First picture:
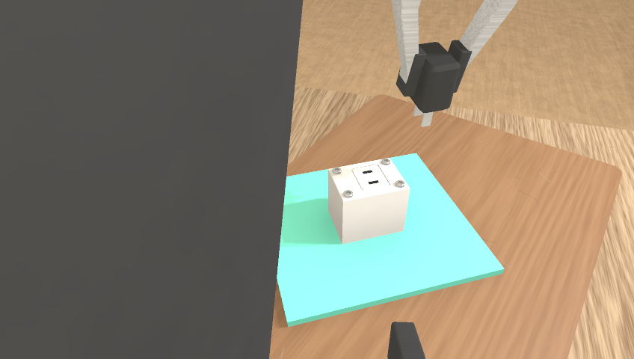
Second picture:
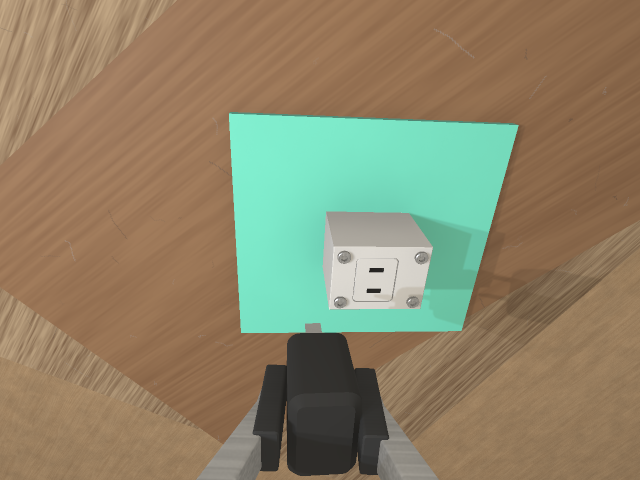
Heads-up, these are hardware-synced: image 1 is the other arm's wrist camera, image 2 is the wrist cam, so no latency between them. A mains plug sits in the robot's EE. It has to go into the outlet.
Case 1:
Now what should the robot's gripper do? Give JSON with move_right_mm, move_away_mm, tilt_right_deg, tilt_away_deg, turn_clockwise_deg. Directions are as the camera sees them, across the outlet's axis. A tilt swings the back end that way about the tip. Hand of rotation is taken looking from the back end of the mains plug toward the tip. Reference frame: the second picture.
{"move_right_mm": 34.1, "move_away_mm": 8.7, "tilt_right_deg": -2, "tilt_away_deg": 5, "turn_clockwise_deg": 0}
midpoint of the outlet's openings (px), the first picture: [370, 177]
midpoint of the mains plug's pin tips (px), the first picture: [421, 120]
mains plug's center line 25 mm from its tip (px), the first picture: [427, 89]
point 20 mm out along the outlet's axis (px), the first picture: [372, 155]
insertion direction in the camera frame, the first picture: [0.02, 0.77, 0.64]
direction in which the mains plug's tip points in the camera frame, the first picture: [0.01, 0.70, 0.71]
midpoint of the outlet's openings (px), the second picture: [375, 280]
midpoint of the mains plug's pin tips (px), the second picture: [312, 337]
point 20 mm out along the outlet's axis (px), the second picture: [383, 303]
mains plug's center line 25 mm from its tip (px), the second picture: [317, 379]
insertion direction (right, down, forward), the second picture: [-0.07, -0.46, 0.89]
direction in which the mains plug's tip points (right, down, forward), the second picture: [-0.09, -0.37, 0.93]
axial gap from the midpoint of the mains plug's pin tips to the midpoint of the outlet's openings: 42 mm
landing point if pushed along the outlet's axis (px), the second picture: [307, 280]
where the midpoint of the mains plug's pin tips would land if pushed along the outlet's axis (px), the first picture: [413, 168]
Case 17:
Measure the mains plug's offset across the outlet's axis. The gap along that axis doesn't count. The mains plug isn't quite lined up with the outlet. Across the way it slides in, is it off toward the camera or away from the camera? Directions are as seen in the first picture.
away
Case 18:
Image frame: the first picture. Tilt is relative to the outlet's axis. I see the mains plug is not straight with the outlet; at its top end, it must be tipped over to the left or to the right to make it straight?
It must be tipped to the left.
